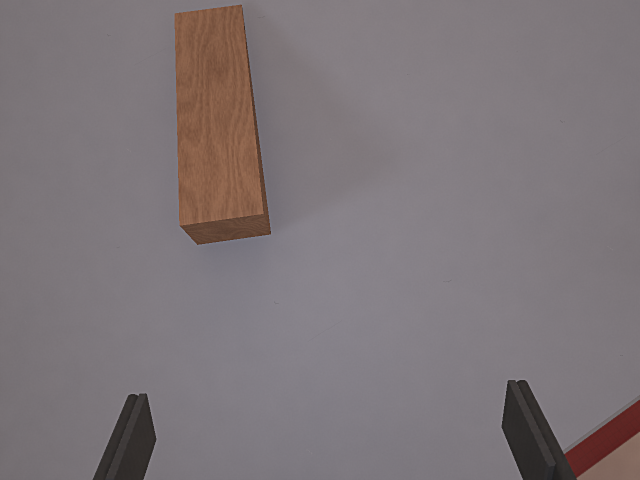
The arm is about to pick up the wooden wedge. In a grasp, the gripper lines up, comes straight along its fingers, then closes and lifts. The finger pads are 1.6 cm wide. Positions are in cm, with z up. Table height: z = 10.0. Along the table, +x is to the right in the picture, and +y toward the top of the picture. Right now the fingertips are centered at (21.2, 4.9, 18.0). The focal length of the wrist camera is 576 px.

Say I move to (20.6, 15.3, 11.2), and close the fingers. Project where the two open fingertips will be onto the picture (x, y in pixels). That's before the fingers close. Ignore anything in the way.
(203, 153) and (424, 144)

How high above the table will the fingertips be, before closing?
1.2 cm

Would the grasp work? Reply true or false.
false
